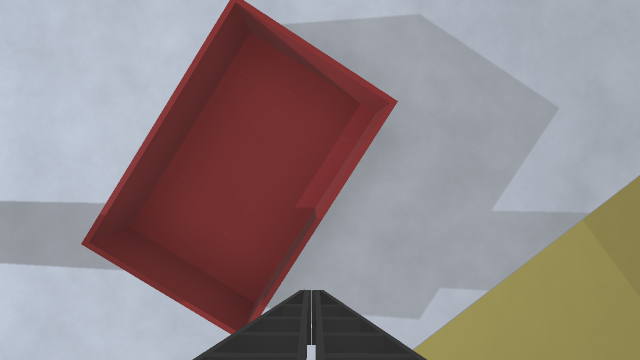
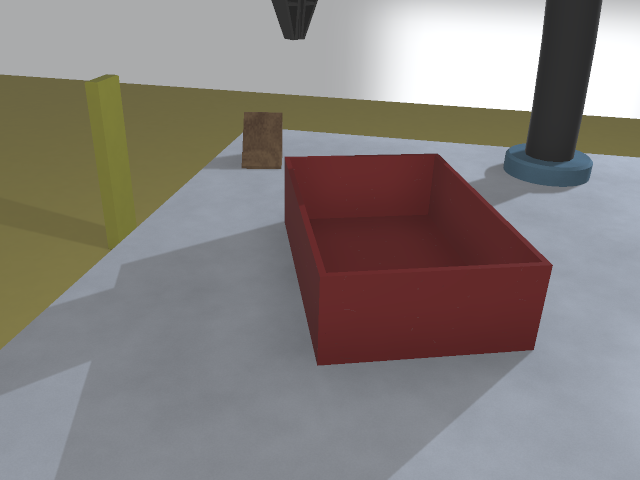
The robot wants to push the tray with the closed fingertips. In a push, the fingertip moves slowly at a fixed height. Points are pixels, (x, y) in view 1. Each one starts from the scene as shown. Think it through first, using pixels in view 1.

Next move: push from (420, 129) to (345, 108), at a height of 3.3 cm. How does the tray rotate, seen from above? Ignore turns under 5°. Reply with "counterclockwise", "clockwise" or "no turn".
Center of mass: (249, 171)
Looking along the push, its line passes 6.7 cm right of the center of mass.
Pushing on the right turns it counterclockwise.
Answer: counterclockwise

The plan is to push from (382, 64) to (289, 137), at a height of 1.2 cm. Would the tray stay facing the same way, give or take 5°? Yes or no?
Center of mass: (249, 171)
Looking along the push, its line passes 0.2 cm right of the center of mass.
That leaves almost no lever to turn it.
Answer: Yes
